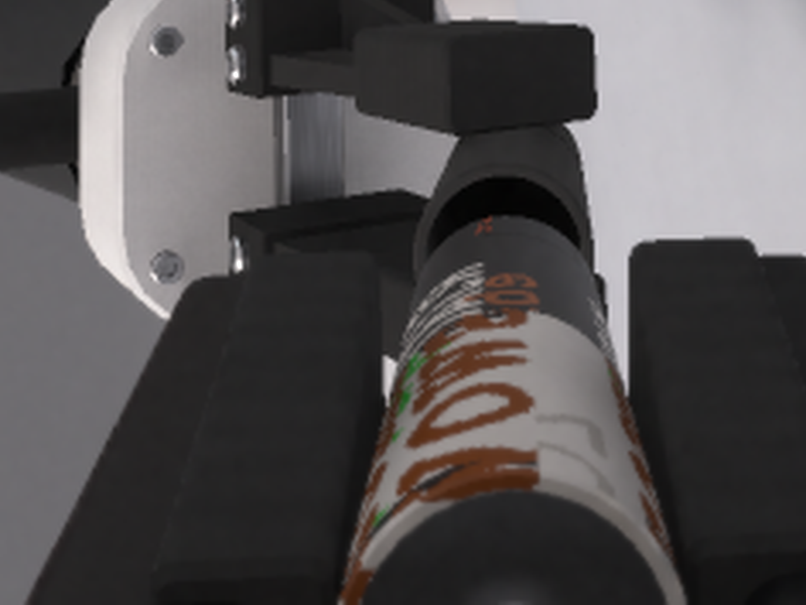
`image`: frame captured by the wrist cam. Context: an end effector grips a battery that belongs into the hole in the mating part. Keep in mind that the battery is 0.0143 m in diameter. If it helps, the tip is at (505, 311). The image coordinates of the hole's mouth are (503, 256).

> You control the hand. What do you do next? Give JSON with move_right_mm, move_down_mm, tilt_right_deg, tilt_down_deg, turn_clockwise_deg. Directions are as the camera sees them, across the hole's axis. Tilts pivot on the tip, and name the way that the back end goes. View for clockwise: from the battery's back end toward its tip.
{"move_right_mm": -1.0, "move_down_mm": 1.6, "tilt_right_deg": -2, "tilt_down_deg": 0, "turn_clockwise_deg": 0}
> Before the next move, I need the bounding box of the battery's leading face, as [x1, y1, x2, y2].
[412, 215, 598, 409]
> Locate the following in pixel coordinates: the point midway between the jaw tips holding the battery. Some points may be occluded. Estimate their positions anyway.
(507, 399)
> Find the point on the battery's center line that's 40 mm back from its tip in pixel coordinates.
(510, 549)
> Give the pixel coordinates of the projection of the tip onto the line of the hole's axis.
(492, 333)
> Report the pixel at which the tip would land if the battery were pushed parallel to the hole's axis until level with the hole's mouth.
(514, 238)
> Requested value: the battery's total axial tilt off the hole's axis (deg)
2.1°
